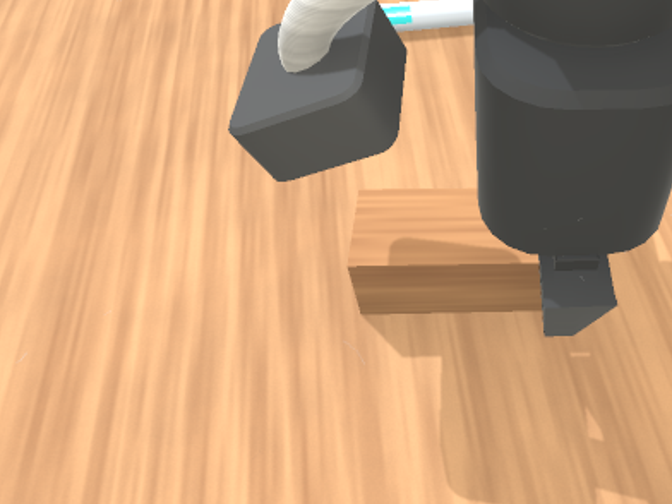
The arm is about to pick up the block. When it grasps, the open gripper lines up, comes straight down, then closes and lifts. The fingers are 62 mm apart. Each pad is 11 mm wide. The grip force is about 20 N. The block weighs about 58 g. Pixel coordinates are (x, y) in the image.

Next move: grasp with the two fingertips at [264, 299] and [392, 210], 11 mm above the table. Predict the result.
A finger catches its edge, and pushes it aside.
